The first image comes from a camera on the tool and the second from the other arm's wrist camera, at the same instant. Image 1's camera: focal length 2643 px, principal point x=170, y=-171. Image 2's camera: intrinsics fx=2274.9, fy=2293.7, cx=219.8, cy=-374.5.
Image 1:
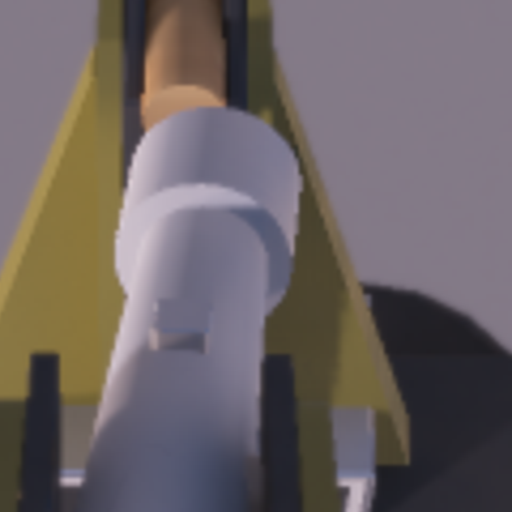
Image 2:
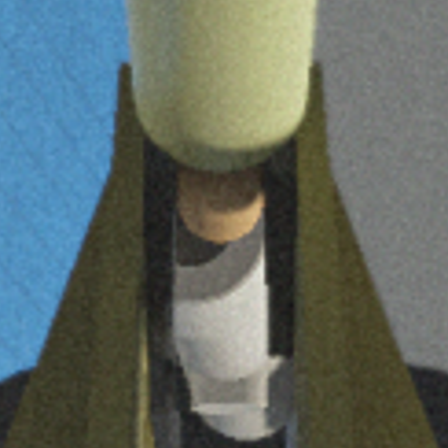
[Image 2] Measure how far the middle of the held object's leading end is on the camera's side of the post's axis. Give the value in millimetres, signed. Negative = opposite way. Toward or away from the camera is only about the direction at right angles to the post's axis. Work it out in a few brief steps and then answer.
Leading end at x=191, y=225, post at x=220, y=200
Gap along the axis ≈ 9.7 mm
Pushed straight on, it lands at x=190, y=186
Its miss has a component of 14.2 px farther from the camera
Scale that way ≈ 13.13 px/mm
Offset = 14.2 / 13.13 = 1.1 mm
=> -1.1
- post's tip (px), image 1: x=184, y=120
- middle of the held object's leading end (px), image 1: x=215, y=177
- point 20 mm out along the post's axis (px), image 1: x=185, y=269
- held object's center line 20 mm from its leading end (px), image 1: x=190, y=339
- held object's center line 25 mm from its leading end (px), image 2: x=222, y=308
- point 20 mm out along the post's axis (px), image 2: x=220, y=274
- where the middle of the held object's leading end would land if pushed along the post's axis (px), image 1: x=214, y=109
